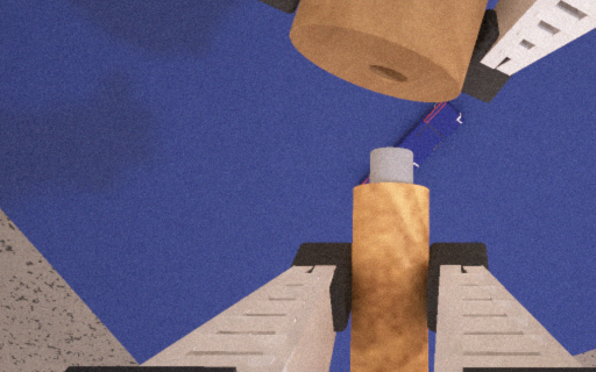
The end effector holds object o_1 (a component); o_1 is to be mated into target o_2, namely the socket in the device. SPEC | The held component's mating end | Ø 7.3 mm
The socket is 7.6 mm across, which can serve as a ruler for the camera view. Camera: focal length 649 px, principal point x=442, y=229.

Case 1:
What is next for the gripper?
Swing the component's back end 16° left and 4° to the far side, pivoting on its tip. Shift the component 4.7 mm left and 10.6 mm to the far side. Then guide it straight in.
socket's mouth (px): x=387, y=74
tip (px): x=391, y=152
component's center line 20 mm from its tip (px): x=390, y=270
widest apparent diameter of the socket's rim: 41 px
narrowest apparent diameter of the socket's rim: 12 px
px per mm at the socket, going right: 5.4
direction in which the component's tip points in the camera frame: [0.00, -0.99, 0.12]
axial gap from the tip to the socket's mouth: 15.7 mm
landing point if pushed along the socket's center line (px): x=418, y=65
